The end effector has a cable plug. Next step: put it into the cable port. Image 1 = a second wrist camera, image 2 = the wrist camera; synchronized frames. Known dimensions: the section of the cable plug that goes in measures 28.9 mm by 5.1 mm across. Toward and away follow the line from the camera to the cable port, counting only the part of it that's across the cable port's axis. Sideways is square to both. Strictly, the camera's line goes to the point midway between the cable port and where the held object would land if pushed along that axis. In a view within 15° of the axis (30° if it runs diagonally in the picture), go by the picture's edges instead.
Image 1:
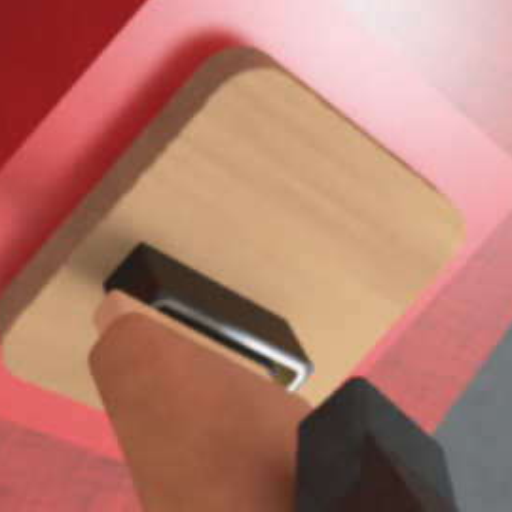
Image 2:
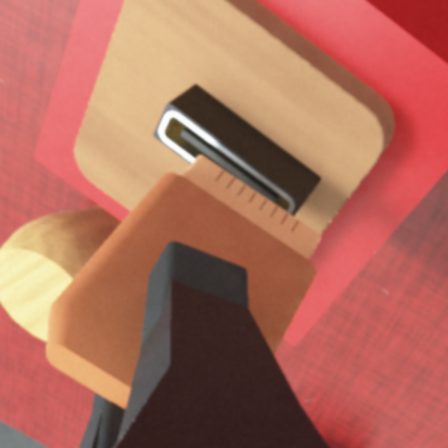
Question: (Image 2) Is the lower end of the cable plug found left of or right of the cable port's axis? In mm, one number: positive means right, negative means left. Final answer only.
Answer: 9

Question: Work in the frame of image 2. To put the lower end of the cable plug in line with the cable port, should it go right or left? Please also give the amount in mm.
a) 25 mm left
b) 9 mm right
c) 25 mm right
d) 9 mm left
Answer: d

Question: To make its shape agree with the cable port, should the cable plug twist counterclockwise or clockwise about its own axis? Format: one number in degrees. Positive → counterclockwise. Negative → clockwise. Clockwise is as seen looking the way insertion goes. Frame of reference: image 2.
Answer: 0

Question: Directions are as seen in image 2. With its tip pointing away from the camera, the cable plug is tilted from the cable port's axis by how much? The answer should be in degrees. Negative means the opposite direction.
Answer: -7

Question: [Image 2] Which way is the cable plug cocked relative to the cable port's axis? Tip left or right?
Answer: Left
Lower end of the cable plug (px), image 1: [183, 345]
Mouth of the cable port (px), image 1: [223, 354]
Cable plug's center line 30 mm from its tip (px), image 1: [268, 495]
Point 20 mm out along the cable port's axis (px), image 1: [272, 460]
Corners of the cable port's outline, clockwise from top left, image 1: [161, 302], [302, 372], [278, 399], [134, 332]
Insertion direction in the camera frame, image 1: [-0.41, -0.40, 0.82]
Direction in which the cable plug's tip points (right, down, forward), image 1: [-0.44, -0.26, 0.86]
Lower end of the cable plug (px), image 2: [257, 202]
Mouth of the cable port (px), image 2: [226, 168]
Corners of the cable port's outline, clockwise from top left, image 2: [171, 113], [292, 203], [279, 221], [161, 134]
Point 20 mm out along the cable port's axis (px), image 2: [178, 216]
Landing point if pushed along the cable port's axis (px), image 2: [263, 195]
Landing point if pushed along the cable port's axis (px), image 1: [178, 332]

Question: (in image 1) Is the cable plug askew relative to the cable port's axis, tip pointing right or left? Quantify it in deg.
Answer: Left, 4 degrees
